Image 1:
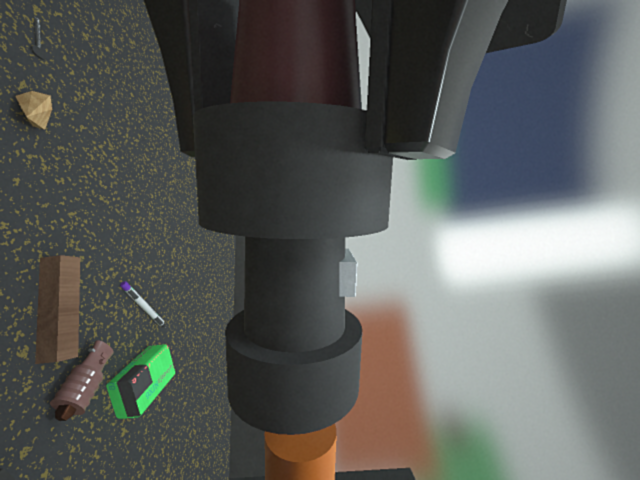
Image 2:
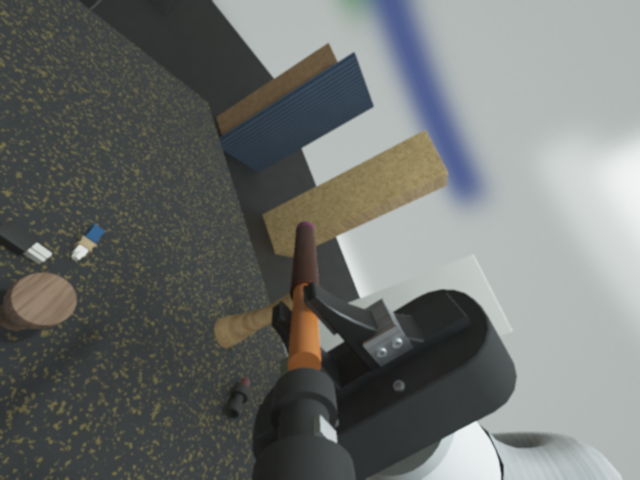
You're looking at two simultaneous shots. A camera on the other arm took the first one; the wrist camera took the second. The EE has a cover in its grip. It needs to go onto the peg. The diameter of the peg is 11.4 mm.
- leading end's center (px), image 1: x=294, y=383
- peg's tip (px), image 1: x=300, y=429
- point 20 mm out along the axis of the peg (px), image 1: x=303, y=313
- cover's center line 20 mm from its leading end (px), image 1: x=295, y=253
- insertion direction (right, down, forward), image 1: [-0.03, 0.98, 0.20]
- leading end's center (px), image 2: x=304, y=391
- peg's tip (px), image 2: x=304, y=365
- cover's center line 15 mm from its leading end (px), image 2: x=304, y=435
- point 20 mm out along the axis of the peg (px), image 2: x=304, y=416
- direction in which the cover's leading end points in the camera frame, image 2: [-0.04, -0.32, 0.95]
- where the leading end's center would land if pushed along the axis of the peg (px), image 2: x=304, y=369
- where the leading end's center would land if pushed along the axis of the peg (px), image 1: x=293, y=437
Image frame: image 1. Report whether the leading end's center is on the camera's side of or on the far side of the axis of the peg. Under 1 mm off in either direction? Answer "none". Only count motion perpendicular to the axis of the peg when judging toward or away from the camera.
camera's side
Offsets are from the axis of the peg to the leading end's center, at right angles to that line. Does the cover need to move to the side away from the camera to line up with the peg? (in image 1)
Yes
